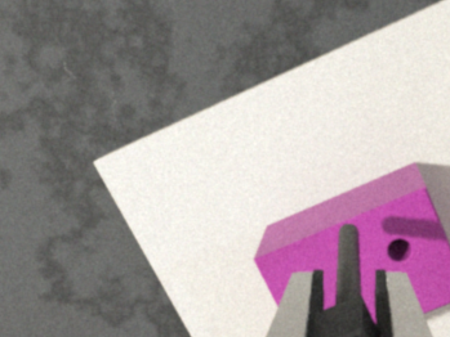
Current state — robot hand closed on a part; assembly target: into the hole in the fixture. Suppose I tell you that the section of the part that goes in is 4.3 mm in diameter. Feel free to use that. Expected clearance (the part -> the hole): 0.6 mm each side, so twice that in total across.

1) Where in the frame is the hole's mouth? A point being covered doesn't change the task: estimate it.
[399, 250]
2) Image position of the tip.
[348, 233]
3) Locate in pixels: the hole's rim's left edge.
[387, 252]
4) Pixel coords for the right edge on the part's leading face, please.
[358, 232]
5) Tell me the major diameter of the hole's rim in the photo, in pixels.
24
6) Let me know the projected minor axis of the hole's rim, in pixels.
23
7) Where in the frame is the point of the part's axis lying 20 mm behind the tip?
[348, 264]
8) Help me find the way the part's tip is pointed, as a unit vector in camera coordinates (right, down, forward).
[0.00, -0.32, 0.95]
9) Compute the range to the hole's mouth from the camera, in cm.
16.3 cm
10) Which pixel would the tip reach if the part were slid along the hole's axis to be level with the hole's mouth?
[348, 220]
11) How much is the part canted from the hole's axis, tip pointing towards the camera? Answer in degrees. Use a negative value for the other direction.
0
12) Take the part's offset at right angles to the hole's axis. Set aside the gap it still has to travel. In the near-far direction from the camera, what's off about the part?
It's too near the camera.
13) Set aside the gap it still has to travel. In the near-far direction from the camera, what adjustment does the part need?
Move it farther from the camera.
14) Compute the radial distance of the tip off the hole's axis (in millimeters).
13.8
